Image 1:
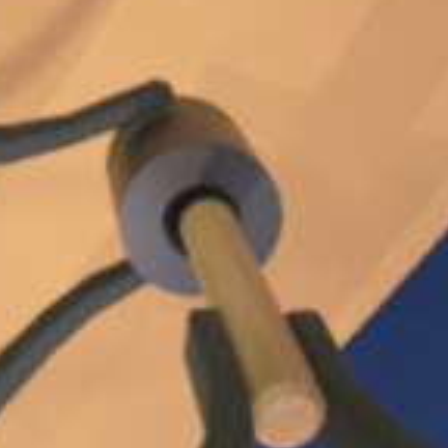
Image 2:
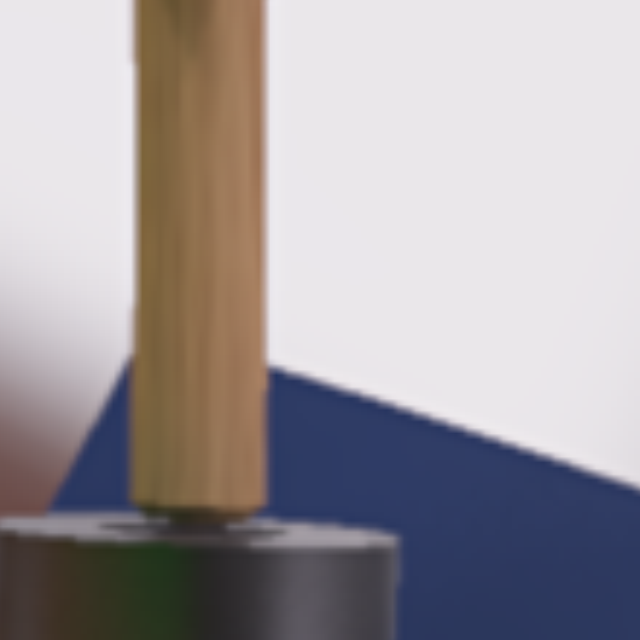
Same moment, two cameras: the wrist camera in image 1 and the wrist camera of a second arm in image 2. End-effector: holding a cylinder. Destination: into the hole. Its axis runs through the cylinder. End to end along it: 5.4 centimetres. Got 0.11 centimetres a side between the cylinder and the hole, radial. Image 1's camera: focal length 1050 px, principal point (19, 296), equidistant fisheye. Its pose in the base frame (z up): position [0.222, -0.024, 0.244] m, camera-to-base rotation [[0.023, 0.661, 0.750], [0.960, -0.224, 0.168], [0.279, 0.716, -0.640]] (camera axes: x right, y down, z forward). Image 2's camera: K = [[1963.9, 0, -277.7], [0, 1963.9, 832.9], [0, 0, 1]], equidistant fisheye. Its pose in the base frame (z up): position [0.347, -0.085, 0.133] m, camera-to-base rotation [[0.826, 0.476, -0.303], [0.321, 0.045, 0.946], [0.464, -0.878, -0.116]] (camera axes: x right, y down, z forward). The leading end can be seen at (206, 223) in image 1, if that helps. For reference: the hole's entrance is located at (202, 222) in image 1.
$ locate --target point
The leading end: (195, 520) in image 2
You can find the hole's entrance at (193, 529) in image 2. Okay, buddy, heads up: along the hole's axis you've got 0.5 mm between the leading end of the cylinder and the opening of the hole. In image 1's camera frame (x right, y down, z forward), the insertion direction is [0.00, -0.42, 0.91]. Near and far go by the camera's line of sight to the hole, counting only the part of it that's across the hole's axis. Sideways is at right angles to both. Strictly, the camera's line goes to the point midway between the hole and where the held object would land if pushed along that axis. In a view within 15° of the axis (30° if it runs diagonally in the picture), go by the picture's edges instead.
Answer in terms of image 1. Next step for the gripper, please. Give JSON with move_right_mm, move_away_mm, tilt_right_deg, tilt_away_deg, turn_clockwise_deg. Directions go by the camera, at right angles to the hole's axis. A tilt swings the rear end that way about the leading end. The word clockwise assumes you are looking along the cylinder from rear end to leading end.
{"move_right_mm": -0.6, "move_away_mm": -0.2, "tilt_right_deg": 0, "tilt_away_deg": 0, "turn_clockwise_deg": 0}
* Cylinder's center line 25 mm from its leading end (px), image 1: (238, 296)
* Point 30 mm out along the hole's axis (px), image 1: (240, 313)
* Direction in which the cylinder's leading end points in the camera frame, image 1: [0.01, -0.42, 0.91]
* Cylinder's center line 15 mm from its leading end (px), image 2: (200, 265)
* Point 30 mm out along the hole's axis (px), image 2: (197, 20)
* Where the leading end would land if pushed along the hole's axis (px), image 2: (195, 528)
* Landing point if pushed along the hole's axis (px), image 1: (206, 221)
